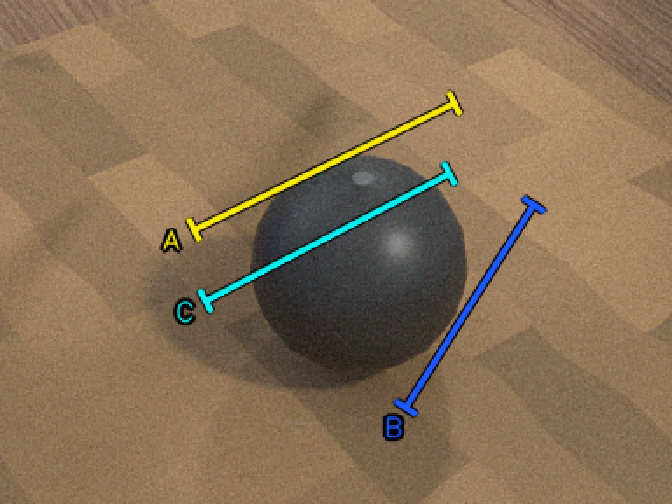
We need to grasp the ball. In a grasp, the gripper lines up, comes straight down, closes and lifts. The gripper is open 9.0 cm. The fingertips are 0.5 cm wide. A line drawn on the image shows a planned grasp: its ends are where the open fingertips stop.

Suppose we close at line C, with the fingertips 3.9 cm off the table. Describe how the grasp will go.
It's held firmly, and lifts cleanly.
